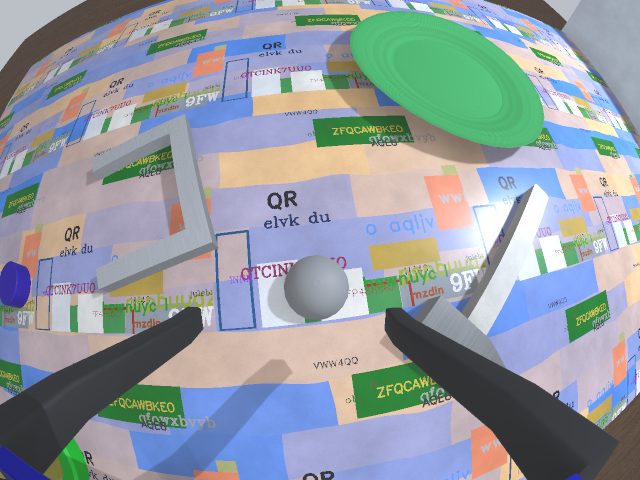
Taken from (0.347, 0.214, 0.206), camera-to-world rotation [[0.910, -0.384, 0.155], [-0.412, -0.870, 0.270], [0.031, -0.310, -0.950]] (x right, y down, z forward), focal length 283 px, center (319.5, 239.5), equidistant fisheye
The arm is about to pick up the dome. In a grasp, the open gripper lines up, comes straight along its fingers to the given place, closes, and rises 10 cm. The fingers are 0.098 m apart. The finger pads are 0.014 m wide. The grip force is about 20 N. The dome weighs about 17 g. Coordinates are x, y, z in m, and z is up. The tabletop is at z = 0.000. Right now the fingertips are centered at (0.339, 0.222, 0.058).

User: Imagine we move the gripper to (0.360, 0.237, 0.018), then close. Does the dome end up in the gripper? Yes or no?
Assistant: No

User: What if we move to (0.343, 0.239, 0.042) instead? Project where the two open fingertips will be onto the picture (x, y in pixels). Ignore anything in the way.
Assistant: (207, 290) and (371, 291)

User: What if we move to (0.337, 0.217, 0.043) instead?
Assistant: (211, 328) and (379, 328)

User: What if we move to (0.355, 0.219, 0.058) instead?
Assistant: (230, 312) and (412, 310)

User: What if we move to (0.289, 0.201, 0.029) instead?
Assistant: (166, 374) and (314, 384)

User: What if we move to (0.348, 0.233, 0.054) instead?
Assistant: (212, 294) and (388, 294)

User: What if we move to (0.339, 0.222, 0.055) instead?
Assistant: (203, 319) and (383, 320)
